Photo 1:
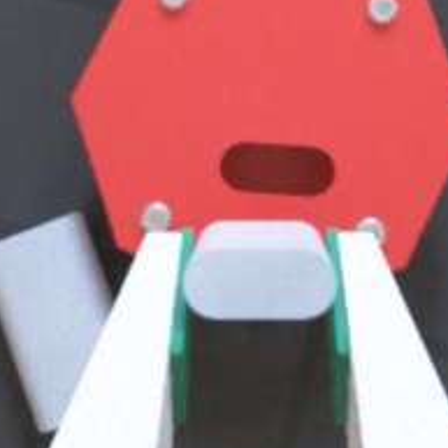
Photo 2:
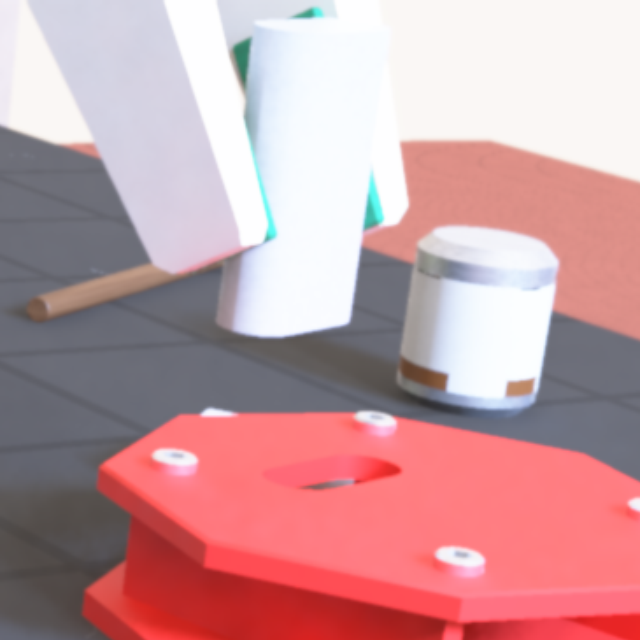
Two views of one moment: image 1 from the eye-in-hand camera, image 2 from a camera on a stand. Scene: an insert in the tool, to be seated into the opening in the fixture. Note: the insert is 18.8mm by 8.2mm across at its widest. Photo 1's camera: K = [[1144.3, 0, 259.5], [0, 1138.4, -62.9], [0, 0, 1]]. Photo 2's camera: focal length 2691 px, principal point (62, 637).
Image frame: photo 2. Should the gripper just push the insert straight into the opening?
No. Turn the insert 4° clockwise, as seen from its rear end. Shift the insert 7.5 mm to the right and 8.3 mm toward the viewer. Then push it straight in.
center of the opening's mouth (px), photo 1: (277, 170)
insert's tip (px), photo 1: (259, 249)
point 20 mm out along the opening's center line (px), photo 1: (279, 179)
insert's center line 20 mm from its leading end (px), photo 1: (259, 269)
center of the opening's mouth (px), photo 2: (333, 472)
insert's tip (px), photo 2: (283, 321)
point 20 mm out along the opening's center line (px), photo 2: (359, 288)
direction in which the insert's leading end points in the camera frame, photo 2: [-0.10, 0.94, 0.33]
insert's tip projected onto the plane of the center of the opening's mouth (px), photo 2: (267, 443)
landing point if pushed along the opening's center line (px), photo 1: (259, 237)
